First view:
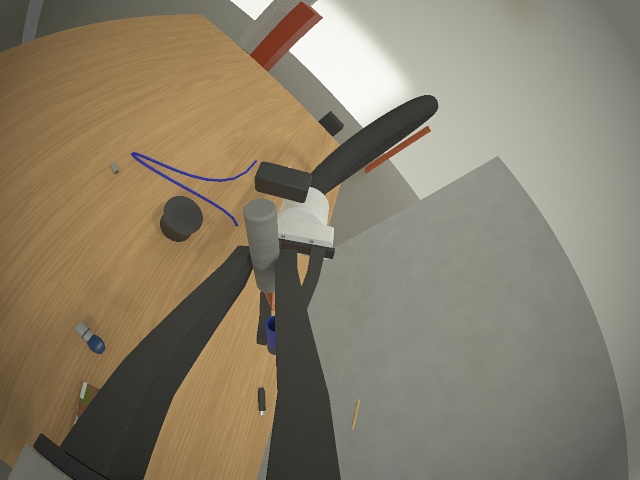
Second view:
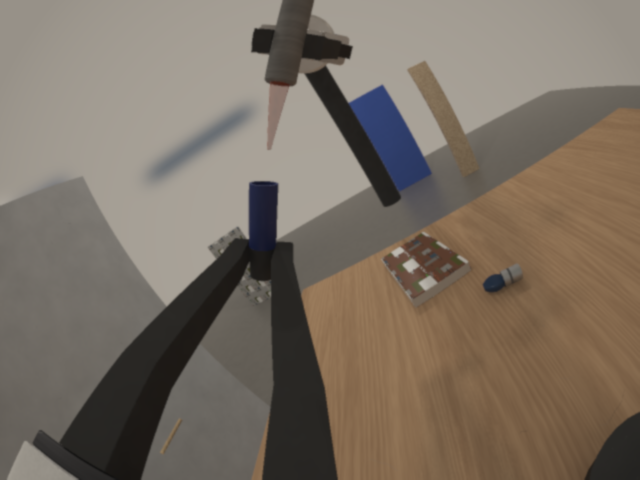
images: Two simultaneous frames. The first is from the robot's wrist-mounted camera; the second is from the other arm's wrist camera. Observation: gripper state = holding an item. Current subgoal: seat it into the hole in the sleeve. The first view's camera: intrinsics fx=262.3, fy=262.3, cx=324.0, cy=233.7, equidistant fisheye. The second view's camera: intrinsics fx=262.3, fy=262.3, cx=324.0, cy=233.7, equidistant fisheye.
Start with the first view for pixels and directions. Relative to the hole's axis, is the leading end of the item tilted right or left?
Right
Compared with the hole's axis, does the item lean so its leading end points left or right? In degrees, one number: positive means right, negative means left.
+5
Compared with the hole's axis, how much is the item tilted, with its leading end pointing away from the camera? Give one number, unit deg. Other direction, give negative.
-1
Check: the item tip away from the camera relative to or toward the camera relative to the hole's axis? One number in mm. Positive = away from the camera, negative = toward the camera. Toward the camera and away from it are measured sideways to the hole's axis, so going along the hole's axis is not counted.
+3
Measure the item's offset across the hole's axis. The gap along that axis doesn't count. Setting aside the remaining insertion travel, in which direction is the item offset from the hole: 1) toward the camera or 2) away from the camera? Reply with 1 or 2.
2
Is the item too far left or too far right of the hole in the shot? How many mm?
Left, 2 mm
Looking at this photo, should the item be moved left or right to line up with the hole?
It should be moved right.
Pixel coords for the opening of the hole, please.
(275, 324)
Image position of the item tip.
(273, 309)
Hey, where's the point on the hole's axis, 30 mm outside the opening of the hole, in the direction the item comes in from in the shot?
(276, 305)
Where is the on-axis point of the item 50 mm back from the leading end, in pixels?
(266, 265)
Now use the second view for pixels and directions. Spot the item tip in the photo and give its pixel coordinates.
(268, 149)
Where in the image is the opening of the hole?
(263, 183)
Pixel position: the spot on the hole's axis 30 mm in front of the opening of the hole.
(266, 123)
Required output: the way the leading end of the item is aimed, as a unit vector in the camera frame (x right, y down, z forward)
[-0.17, 0.93, 0.34]
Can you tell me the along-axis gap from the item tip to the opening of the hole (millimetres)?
17 mm
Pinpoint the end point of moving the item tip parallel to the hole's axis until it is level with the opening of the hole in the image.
(267, 184)
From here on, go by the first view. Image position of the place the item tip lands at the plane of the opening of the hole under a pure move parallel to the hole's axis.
(273, 320)
